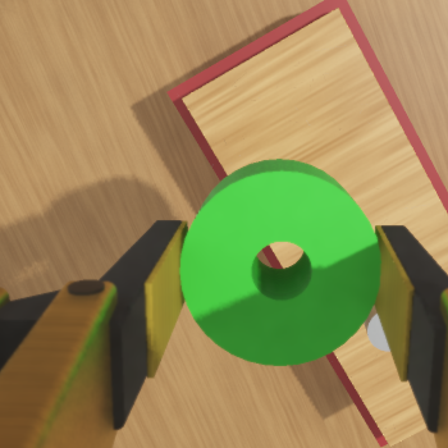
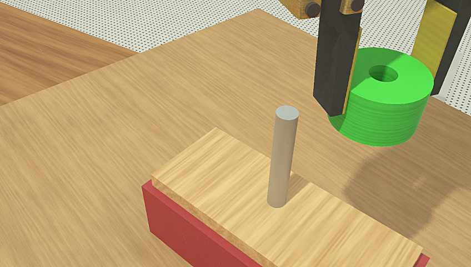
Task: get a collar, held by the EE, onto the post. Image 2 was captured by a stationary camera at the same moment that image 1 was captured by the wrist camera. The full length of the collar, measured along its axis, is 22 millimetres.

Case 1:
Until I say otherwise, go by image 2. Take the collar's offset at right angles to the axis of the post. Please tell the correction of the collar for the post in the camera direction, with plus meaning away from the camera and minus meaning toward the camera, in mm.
+4 mm
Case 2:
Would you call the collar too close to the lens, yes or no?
Yes
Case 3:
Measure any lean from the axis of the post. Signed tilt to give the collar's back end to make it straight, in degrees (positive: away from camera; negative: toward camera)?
+2°
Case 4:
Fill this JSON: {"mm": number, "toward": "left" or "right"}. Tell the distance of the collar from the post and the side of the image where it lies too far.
{"mm": 36, "toward": "right"}
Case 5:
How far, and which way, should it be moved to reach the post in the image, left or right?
36 mm left
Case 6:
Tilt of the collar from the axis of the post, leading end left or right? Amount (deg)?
0°
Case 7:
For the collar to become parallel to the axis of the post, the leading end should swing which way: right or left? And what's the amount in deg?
0°
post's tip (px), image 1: [389, 330]
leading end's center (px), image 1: [279, 243]
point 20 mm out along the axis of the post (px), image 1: [404, 367]
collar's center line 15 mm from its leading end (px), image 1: [280, 261]
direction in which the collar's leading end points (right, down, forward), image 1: [-0.06, -0.17, 0.98]
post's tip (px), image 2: [287, 112]
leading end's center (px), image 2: [371, 115]
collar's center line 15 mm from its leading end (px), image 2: [379, 87]
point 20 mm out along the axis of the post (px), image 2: [291, 76]
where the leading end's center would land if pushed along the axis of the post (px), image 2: [366, 133]
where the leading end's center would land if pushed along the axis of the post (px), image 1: [279, 232]
